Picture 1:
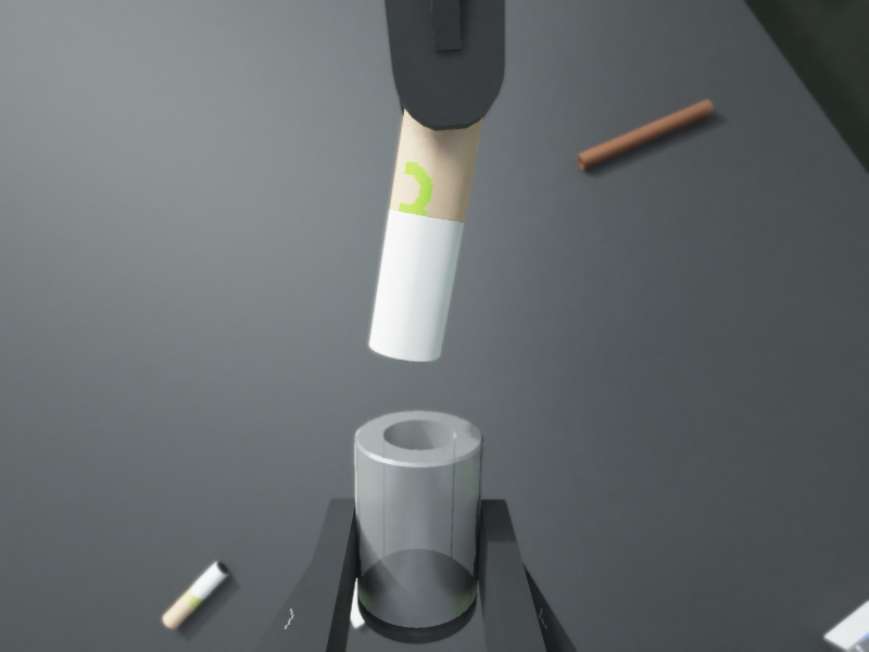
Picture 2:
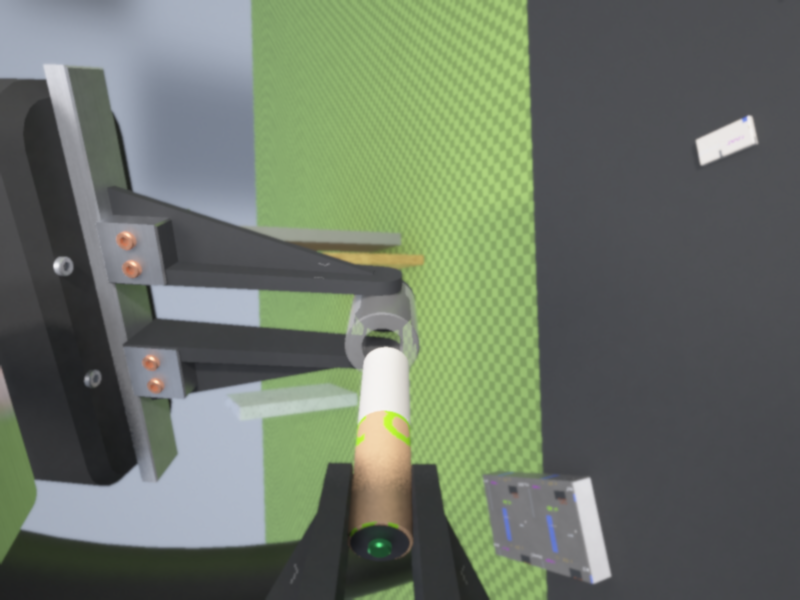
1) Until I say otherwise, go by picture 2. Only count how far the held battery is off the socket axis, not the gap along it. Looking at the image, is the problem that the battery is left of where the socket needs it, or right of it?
It's right of it.
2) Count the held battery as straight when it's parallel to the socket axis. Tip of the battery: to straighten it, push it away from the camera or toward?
Away
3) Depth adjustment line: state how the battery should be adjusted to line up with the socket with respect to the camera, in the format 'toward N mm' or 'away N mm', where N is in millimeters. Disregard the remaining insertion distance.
away 2.4 mm
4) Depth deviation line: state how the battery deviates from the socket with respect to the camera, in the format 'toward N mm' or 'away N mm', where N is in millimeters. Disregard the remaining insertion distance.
toward 2.4 mm
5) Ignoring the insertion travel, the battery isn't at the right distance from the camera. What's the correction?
Move it farther from the camera.
